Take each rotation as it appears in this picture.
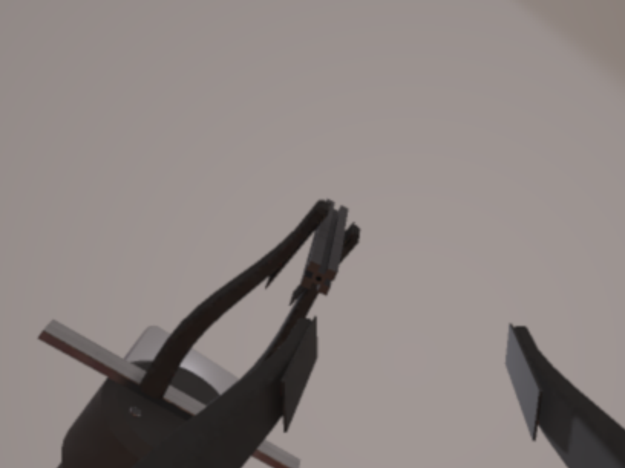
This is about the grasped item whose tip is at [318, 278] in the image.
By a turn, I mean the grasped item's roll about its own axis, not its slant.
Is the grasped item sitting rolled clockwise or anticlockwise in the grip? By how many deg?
anticlockwise, 14.6°
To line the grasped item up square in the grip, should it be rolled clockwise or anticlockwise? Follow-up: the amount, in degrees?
clockwise, 14.6°
